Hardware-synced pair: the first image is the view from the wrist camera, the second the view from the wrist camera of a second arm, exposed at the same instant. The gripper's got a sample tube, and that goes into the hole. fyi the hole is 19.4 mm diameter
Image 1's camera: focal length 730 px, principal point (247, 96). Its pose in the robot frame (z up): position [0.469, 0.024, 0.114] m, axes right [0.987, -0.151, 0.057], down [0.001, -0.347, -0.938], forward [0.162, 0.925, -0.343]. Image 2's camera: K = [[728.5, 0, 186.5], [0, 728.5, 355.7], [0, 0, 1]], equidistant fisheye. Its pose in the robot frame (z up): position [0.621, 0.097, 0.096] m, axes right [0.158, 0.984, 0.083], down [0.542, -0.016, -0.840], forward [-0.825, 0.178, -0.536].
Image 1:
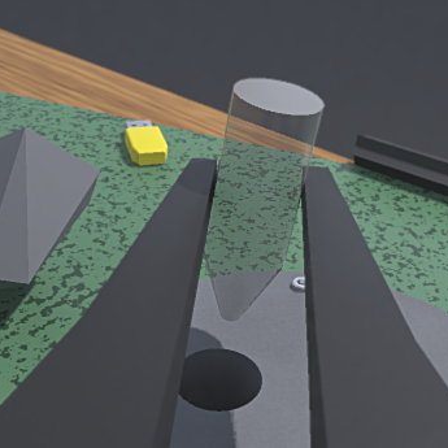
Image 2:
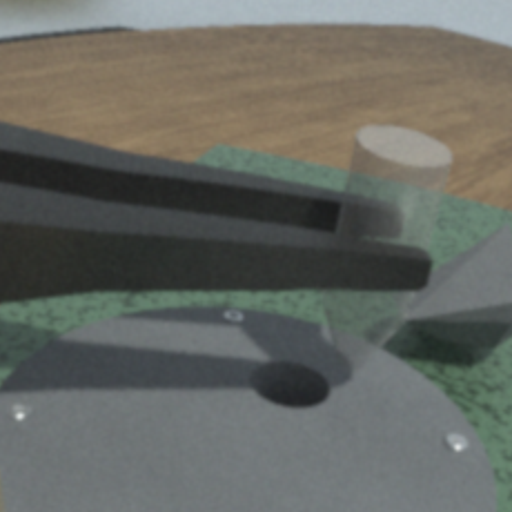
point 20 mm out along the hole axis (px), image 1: (222, 300)
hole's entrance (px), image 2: (290, 383)
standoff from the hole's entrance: 7.5 mm
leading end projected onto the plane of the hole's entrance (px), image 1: (228, 341)
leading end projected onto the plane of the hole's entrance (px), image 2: (342, 391)

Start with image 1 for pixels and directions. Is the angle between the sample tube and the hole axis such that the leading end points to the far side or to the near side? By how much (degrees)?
1° to the far side
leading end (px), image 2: (348, 365)
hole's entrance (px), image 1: (218, 378)
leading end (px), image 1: (230, 314)

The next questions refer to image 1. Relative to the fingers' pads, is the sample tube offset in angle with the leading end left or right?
left

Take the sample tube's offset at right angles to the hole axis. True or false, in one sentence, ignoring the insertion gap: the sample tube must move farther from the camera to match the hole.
False, it must not move farther from the camera.

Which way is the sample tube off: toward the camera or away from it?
Away from the camera, 12.4 mm.
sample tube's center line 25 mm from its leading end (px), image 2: (372, 274)

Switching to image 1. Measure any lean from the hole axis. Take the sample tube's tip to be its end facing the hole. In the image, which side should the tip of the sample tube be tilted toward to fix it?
Right

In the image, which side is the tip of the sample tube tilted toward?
Left
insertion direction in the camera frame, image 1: [-0.06, 0.94, 0.34]
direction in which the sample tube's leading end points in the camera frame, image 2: [-0.07, 0.76, 0.64]

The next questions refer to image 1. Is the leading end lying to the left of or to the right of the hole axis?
right

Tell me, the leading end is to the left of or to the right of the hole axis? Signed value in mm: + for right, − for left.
1.9
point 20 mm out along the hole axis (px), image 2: (304, 309)
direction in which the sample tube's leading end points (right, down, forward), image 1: [-0.19, 0.92, 0.35]
